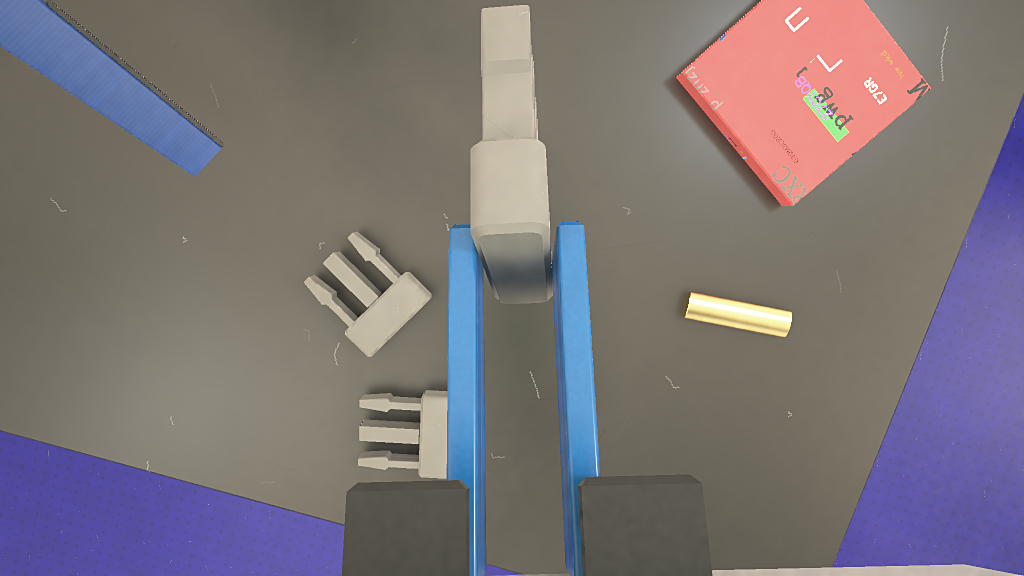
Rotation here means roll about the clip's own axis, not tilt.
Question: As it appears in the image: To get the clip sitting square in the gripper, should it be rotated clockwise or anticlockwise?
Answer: Clockwise
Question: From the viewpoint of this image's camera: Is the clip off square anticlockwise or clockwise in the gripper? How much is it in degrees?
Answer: Anticlockwise, 4°
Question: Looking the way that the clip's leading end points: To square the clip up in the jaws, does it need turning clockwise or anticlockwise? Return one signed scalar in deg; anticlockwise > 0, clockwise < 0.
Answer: -4
